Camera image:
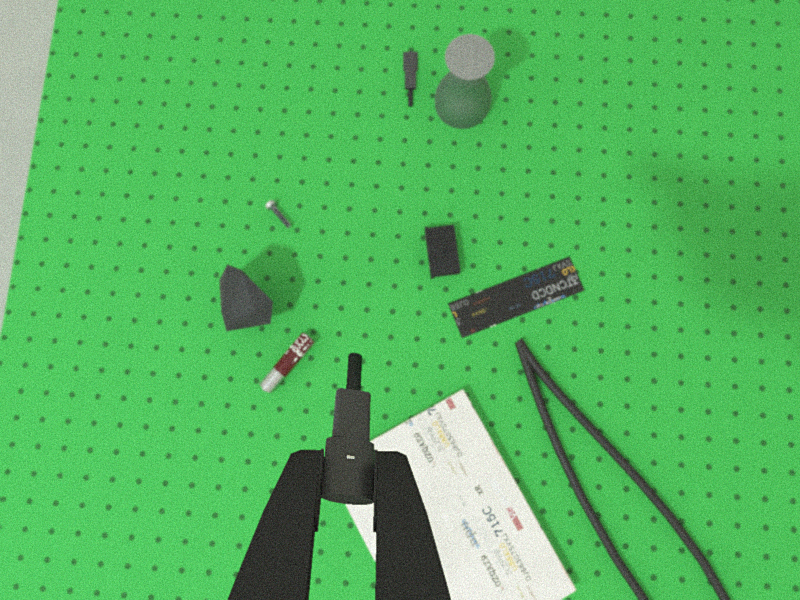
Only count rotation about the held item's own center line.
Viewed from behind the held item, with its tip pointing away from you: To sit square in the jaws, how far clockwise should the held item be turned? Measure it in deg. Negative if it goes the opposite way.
-10
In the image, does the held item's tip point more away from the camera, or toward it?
away
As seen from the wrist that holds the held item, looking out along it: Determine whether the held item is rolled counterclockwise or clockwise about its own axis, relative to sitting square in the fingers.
clockwise
